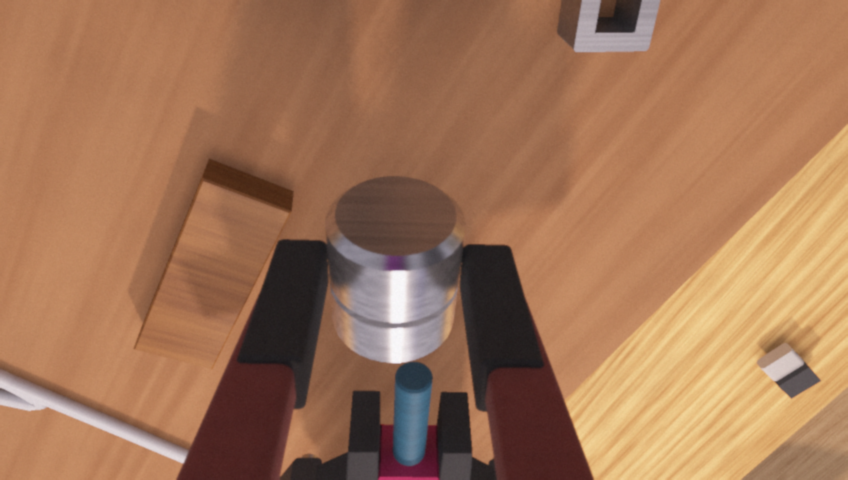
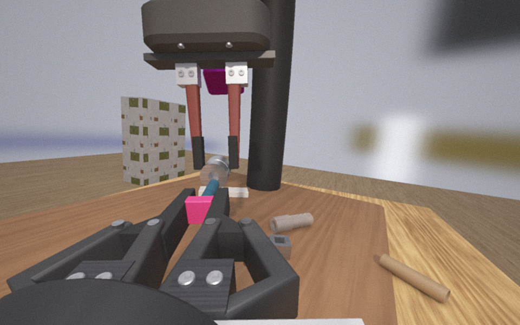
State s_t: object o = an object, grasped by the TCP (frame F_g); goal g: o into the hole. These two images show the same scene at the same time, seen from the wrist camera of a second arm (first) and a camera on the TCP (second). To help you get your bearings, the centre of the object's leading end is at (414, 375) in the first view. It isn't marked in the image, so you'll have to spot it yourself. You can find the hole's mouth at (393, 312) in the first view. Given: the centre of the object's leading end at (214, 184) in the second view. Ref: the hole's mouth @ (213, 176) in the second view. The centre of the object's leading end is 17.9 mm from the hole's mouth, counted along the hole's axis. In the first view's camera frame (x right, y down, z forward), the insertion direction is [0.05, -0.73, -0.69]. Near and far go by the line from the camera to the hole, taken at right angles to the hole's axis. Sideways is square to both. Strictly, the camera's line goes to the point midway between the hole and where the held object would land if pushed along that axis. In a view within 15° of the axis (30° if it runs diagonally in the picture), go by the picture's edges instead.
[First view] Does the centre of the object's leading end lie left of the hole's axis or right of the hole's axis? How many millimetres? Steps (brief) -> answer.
Tip at (414, 375), hole at (393, 312)
Gap along the axis ≈ 17.9 mm
Pushed straight in, it lands at (417, 319)
Its miss has a component of 24.7 px right
Scale that way ≈ 5.49 px/mm
Offset = 24.7 / 5.49 = 4.5 mm
Answer: 4.5 mm right

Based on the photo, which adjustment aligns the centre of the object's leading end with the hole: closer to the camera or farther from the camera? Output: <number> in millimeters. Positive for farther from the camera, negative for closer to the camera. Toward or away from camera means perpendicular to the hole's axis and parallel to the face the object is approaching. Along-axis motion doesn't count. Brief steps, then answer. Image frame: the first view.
The first view: tip at (414, 375), hole at (393, 312)
The second view: tip at (214, 184), hole at (213, 176)
Let g be the gap along the axis, d the offset away from the first view's camera, and s the offset to the right in the first view
s ≈ 4.5 mm
In the first view it looks 12.6 mm out along the axis: 0.64 g - 0.77 d + 0.02 s = 12.6
In the second view it looks 4.4 mm out along the axis: 0.43 g + 0.75 d - 0.5 s = 4.4
Solving: g = 17.9 mm, d = -1.4 mm
Answer: +1.4
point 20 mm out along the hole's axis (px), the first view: (391, 374)
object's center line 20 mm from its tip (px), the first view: (410, 426)
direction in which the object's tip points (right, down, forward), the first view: [0.05, -0.73, -0.69]
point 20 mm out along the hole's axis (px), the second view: (207, 187)
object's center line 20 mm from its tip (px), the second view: (207, 197)
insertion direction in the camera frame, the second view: [0.00, -0.32, 0.95]
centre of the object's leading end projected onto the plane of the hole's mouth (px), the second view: (218, 174)

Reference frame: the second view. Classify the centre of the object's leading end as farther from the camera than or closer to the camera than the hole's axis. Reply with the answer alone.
closer
